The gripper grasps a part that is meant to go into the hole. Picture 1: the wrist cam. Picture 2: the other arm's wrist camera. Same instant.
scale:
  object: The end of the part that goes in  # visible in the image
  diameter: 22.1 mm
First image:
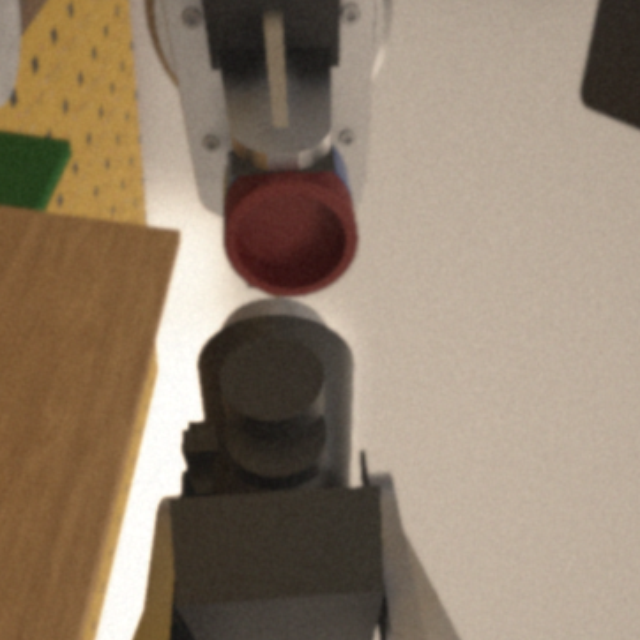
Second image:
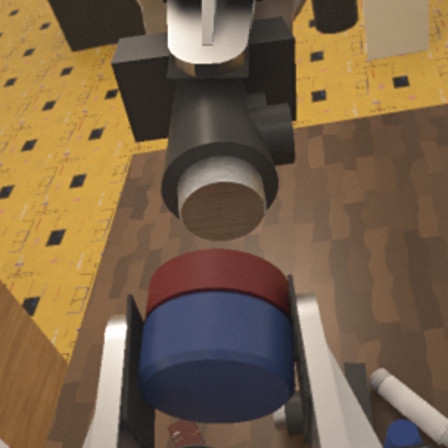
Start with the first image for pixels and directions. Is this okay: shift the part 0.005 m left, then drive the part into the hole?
Not yet. That move goes the wrong way. Tilt the part's tail end 6.1 degrees to the near side, pivoting on its tip. Move the part 0.005 m right. Then push it straight in.
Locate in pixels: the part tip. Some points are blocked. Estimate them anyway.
[274, 334]
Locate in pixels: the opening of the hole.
[291, 244]
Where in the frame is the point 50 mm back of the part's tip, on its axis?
[285, 566]
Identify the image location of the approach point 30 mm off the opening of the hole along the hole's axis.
[299, 337]
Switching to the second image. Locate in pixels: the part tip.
[223, 213]
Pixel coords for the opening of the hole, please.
[220, 292]
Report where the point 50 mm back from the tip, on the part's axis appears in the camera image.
[210, 93]
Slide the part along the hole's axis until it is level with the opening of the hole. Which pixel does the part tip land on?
[220, 305]
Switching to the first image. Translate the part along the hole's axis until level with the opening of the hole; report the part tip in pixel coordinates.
[269, 248]
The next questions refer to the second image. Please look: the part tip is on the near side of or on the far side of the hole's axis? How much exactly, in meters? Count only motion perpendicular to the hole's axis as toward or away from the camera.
Far side, 0.005 m
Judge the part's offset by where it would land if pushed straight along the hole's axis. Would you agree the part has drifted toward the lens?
No
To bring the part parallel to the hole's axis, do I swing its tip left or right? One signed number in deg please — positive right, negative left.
-5.9
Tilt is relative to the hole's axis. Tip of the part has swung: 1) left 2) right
2
